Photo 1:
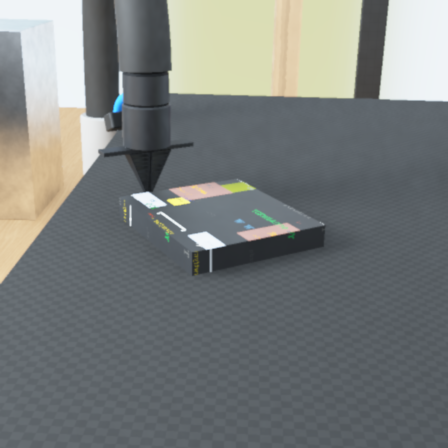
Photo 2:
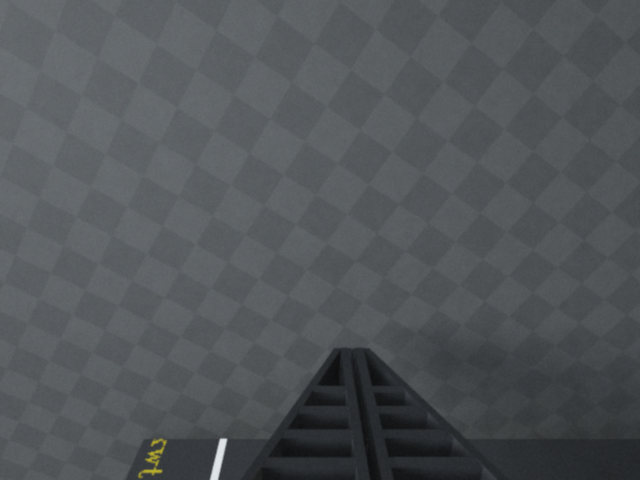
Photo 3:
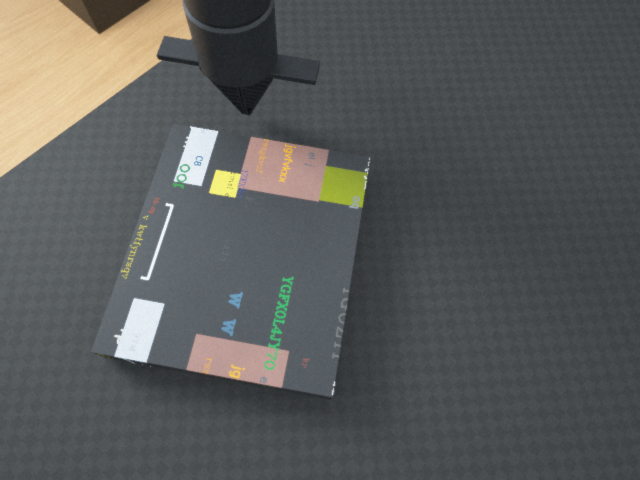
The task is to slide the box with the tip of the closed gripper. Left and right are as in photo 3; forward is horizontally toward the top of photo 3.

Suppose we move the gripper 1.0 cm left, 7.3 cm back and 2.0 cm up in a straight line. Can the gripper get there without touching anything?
No
